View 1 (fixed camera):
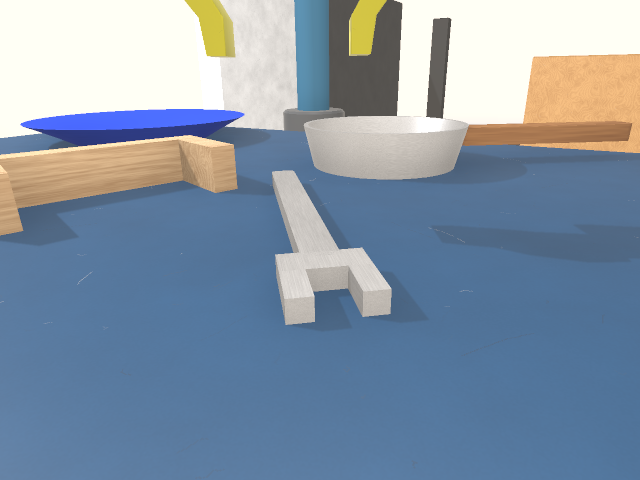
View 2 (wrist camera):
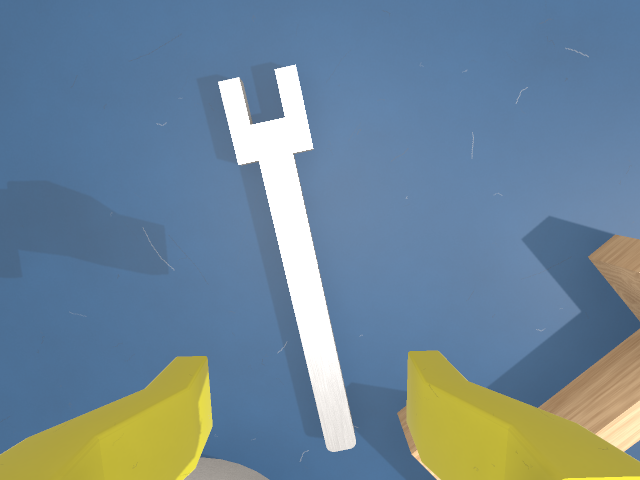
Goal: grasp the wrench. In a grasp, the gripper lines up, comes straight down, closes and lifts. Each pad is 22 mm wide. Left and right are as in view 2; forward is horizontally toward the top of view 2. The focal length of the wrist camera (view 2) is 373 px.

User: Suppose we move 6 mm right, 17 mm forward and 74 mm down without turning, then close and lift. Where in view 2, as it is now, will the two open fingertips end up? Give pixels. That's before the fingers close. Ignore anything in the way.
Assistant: (264, 267) and (381, 264)

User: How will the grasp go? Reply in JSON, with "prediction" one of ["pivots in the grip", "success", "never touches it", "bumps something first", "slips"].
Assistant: {"prediction": "success"}

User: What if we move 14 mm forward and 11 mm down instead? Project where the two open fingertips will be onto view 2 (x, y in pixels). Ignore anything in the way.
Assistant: (217, 329) and (399, 325)

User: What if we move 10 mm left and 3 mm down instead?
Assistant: (177, 388) and (369, 383)
